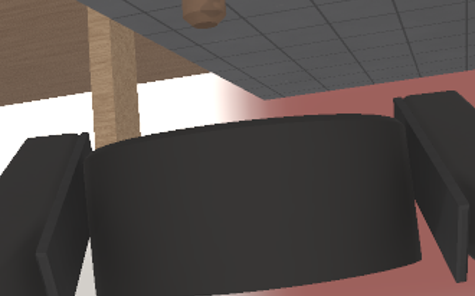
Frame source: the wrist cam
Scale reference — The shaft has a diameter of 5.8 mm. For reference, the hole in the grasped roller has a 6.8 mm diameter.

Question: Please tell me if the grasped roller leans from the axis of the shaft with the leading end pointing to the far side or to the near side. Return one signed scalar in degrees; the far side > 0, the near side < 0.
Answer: 0.0
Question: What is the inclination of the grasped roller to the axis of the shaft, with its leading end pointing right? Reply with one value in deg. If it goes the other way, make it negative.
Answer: -0.8
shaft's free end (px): (205, 25)
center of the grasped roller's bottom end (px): (243, 142)
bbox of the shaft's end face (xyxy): [193, 21, 217, 28]
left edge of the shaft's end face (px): (193, 26)
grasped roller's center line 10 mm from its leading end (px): (252, 220)
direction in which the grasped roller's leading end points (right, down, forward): [-0.12, -0.98, 0.18]
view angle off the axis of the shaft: 74.2°
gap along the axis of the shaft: 16 mm
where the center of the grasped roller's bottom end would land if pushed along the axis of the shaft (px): (232, 24)
